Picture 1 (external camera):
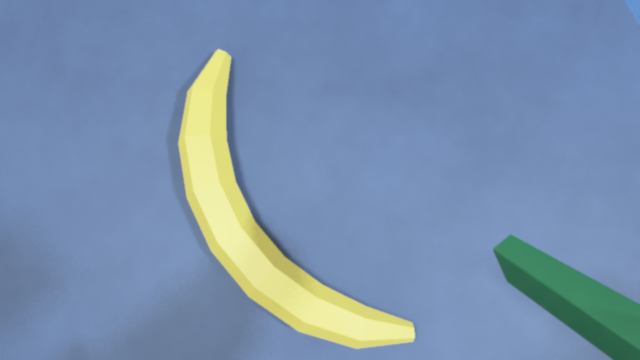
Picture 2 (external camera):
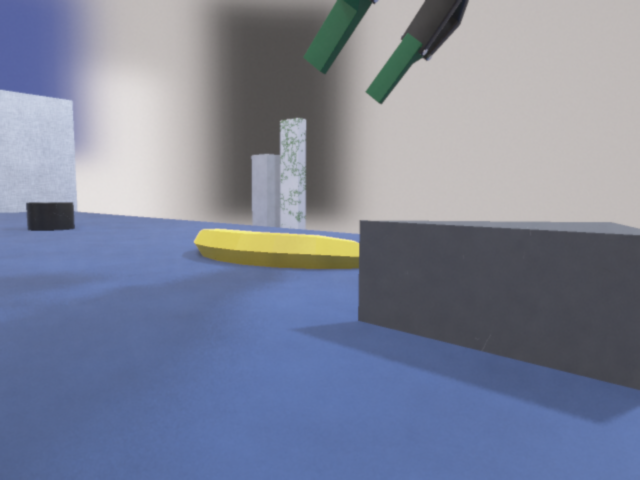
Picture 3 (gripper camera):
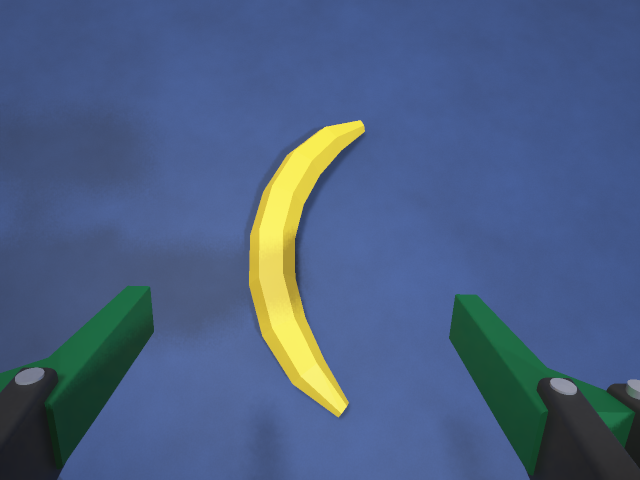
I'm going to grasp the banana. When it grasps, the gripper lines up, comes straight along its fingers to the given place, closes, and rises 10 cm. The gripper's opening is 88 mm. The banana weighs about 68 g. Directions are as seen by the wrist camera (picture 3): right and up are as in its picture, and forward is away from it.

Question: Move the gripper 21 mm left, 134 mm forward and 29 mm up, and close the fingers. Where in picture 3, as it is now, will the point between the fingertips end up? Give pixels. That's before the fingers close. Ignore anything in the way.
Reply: (277, 228)

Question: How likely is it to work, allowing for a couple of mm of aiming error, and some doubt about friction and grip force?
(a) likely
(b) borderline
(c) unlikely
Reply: a
